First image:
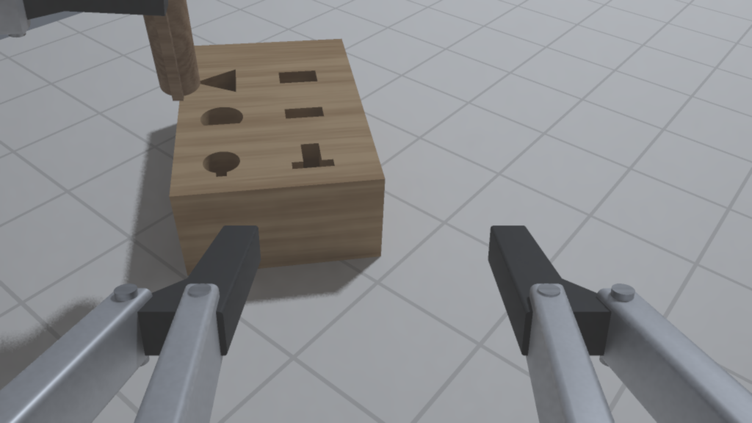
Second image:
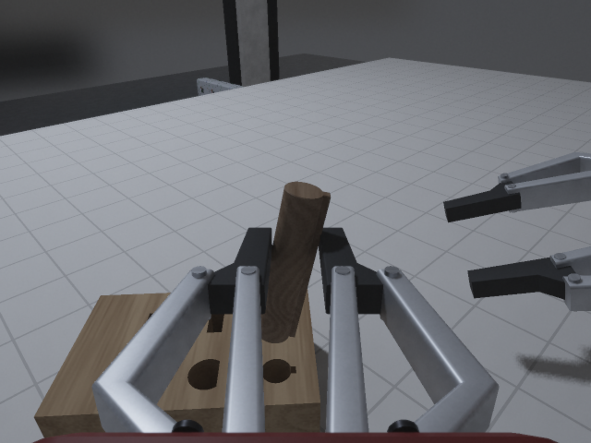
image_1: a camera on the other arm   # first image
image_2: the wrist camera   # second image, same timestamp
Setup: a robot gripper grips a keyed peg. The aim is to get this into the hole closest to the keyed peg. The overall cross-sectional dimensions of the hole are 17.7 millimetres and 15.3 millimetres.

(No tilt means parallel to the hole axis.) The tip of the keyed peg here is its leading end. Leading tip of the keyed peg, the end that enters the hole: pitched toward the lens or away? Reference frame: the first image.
Away
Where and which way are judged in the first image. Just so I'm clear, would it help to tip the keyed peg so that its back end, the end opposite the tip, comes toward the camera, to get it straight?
No
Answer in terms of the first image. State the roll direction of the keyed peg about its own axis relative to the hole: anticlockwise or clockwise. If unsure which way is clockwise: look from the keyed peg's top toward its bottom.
clockwise
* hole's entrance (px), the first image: [221, 162]
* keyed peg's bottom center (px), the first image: [180, 83]
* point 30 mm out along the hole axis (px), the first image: [211, 98]
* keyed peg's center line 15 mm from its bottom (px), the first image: [173, 51]
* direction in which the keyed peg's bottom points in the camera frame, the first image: [-0.08, 0.61, 0.79]
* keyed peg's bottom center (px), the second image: [272, 331]
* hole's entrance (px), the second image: [276, 370]
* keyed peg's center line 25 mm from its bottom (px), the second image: [282, 286]
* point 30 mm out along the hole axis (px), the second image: [273, 326]
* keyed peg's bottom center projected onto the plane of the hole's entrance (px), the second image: [275, 388]
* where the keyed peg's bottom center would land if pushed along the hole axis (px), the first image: [195, 163]
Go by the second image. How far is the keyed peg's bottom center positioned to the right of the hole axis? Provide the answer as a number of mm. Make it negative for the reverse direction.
-0.7
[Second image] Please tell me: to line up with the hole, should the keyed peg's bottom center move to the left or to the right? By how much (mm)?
0.7 mm right
